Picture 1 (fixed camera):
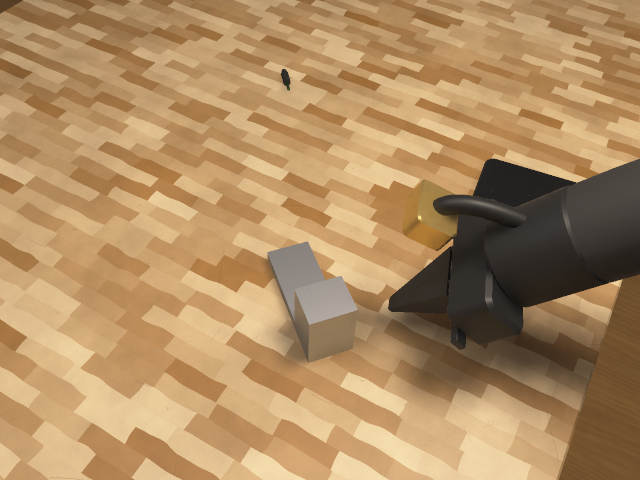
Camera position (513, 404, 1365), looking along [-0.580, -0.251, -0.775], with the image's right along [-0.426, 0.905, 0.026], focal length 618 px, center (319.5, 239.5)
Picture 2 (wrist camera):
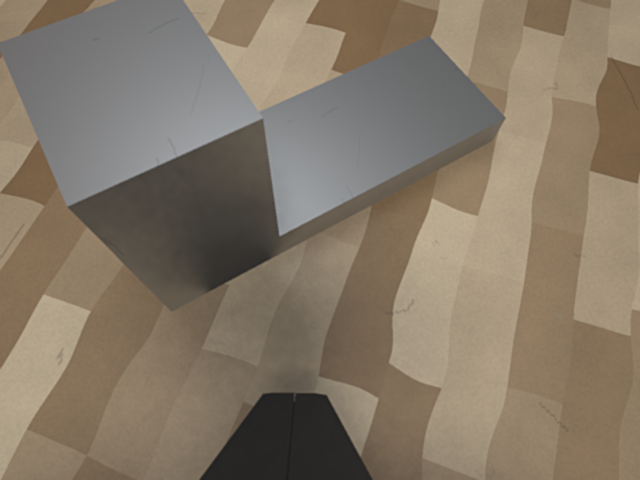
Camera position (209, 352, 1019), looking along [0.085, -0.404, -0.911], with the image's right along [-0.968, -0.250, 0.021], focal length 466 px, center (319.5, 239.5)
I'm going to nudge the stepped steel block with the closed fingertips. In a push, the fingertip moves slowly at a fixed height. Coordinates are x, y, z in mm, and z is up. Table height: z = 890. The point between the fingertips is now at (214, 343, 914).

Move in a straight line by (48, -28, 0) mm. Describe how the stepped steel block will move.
It slides, and turns clockwise by about 15° (seen from above).
